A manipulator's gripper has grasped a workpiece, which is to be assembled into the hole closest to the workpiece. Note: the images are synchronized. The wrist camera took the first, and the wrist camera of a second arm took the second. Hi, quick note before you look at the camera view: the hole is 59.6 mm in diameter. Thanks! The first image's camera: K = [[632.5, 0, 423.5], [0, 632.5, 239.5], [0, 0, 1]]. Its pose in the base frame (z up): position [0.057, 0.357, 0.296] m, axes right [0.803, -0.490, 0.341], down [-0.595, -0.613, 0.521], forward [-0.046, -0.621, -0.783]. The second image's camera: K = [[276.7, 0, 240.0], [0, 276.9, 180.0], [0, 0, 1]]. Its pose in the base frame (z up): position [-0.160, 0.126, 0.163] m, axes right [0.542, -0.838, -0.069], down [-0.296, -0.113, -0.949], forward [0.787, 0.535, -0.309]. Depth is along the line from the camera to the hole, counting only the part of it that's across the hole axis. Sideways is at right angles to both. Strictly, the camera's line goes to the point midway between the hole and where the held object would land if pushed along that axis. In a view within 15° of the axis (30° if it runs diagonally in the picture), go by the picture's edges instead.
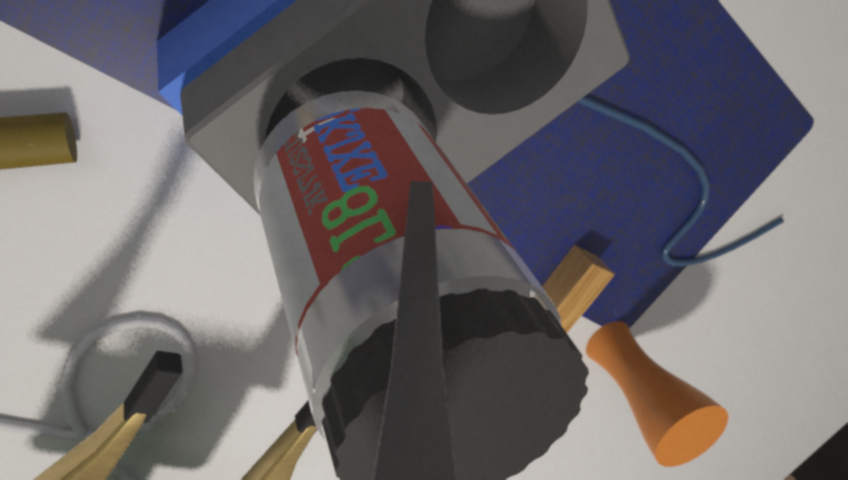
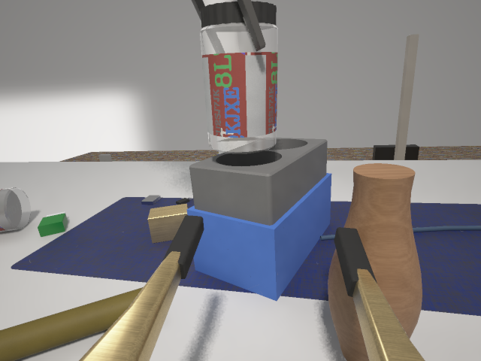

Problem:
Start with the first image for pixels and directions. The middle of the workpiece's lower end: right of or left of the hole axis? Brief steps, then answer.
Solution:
Leading end at (345, 173), hole at (354, 146)
Gap along the axis ≈ 13.1 mm
Pushed straight in, it lands at (336, 156)
Its miss has a component of 20.9 px left
Scale that way ≈ 2.97 px/mm
Offset = 20.9 / 2.97 = 7.0 mm
Answer: Left

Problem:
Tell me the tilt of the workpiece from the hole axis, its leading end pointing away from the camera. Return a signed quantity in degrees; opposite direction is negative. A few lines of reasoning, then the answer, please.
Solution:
If it were straight, the workpiece would be seen about 30° from end-on
It's seen about 34° from end-on
Its back end leans 34 - 30 = 4° farther from the camera, so its leading end points closer to the camera
Answer: -4

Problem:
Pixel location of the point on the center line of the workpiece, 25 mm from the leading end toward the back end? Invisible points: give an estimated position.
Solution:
(366, 217)

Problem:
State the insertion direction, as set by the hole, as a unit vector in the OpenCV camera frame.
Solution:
[-0.34, -0.52, 0.78]

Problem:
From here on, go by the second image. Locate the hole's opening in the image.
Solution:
(248, 157)

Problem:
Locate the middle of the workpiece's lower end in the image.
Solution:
(242, 144)

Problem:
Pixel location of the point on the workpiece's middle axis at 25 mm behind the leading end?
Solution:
(241, 115)

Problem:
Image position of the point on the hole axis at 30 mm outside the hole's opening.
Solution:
(246, 123)

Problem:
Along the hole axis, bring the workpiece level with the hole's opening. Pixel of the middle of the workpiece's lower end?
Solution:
(243, 159)

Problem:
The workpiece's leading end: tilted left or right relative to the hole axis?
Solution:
Left
